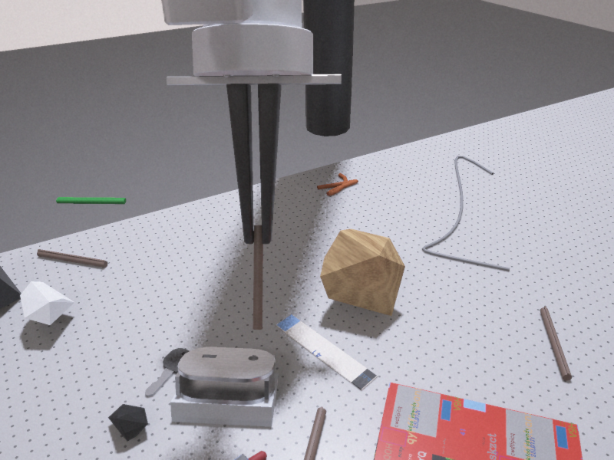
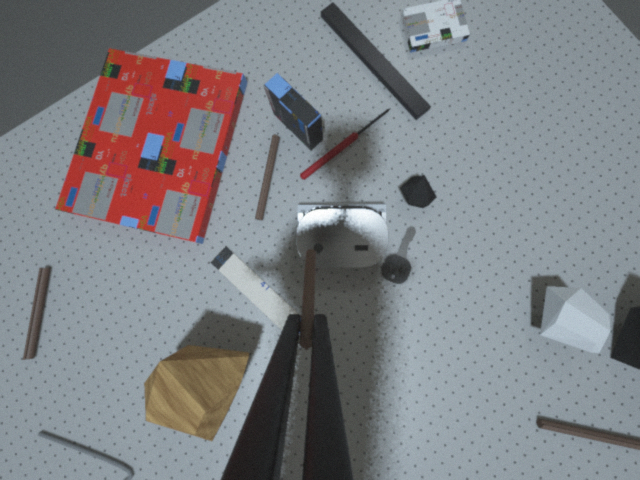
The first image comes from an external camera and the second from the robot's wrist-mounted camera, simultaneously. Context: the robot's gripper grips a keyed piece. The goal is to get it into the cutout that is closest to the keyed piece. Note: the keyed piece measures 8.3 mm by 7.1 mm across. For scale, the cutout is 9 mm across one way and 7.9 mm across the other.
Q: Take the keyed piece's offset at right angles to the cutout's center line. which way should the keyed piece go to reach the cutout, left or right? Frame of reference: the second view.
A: right

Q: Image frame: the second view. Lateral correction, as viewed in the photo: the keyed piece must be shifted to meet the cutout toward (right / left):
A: Right

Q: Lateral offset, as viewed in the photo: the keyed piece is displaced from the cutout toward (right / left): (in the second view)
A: Left

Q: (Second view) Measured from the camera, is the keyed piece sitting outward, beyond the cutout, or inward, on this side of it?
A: Inward

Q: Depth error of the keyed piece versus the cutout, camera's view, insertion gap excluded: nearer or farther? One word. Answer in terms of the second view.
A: nearer

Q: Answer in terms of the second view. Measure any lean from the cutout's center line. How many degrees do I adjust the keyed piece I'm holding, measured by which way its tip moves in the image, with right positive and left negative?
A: 6°

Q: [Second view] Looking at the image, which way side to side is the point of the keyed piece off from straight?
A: Left

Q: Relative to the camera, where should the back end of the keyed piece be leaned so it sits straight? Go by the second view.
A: Toward the camera

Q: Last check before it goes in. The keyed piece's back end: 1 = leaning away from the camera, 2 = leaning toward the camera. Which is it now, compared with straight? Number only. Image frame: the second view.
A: 1
